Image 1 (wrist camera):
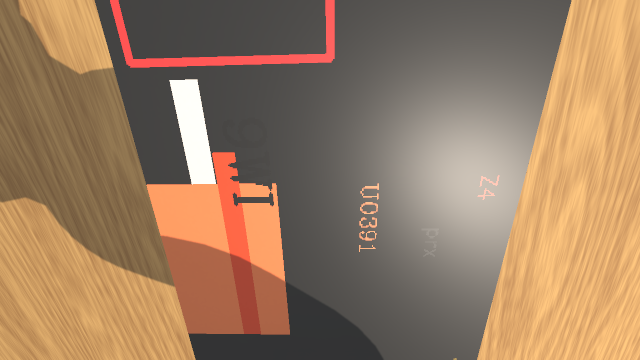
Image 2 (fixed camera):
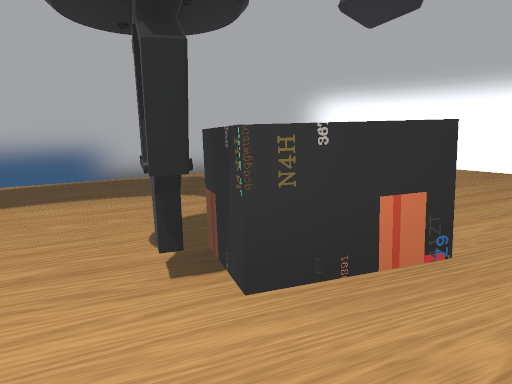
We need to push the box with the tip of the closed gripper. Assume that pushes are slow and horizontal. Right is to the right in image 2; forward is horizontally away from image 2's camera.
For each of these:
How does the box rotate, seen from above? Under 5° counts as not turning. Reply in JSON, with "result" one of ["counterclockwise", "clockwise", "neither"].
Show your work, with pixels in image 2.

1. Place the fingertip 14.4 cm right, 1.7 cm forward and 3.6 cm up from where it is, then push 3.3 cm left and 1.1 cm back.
Center of mass: (319, 189)
Path: (488, 146) to (426, 150)
Looking along the push, its line passes 3.1 cm left of the center of mass.
Pushing on the left turns it clockwise.
Answer: {"result": "clockwise"}
